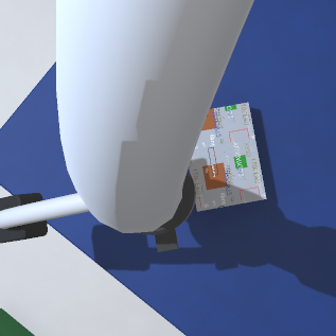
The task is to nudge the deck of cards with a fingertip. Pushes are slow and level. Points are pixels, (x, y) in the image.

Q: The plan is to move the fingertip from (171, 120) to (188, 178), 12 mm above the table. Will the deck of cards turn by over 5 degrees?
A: No.
